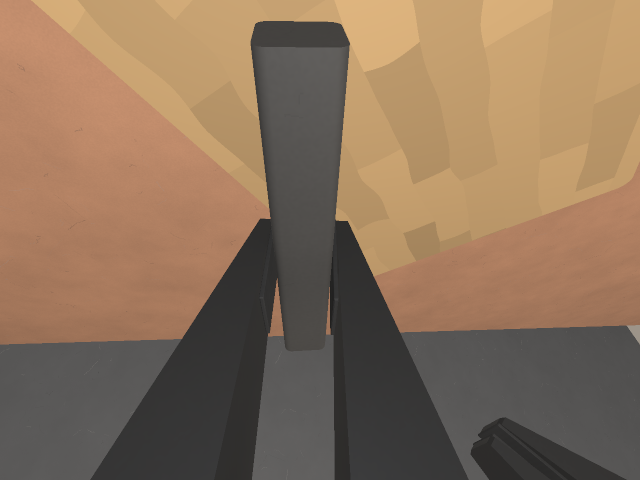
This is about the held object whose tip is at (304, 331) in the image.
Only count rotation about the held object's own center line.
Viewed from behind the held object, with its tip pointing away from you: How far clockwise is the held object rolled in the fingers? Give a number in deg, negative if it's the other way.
-4.7
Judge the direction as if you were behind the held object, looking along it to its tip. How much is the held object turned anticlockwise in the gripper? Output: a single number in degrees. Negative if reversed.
4.7
